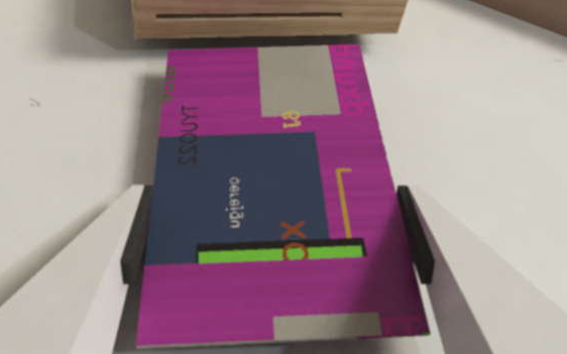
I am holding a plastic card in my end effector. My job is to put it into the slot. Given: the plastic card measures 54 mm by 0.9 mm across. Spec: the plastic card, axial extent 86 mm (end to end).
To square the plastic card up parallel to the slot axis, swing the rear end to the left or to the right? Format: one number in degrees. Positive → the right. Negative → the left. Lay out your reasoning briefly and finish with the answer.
Tip at (264, 48)
50 mm back along its center line: (273, 187)
If it were straight, that would be at (308, 183)
The difference has a component of 33.9 px to the left
At about 4.44 px/mm, that's 33.9 / 4.44 = 7.6 mm
Its rear end leans asin(7.6 / 50) = 9° that way, so its tip points to the right
So: 9

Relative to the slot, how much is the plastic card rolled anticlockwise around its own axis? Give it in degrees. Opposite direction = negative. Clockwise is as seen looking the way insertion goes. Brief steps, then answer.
Across its tip, its midline runs from (173, 50) to (354, 45)
Matched to the slot, that would run from (172, 41) to (352, 54)
So it's rolled about 8° anticlockwise
So: 8

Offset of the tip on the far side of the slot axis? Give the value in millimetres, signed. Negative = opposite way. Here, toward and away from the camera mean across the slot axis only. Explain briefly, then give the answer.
Tip at (264, 48), slot at (251, 16)
Gap along the axis ≈ 10.0 mm
Pushed straight in, it lands at (257, 27)
Its miss has a component of 12.3 px further from the camera
Scale that way ≈ 2.77 px/mm
Offset = 12.3 / 2.77 = 4.4 mm
So: 4.4
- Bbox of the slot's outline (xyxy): [159, 13, 339, 19]
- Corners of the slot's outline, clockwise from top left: (159, 15), (339, 13), (338, 17), (159, 19)
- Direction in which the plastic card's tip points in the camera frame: [-0.04, -0.70, 0.71]
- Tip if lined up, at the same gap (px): (258, 37)
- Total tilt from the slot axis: 9 degrees
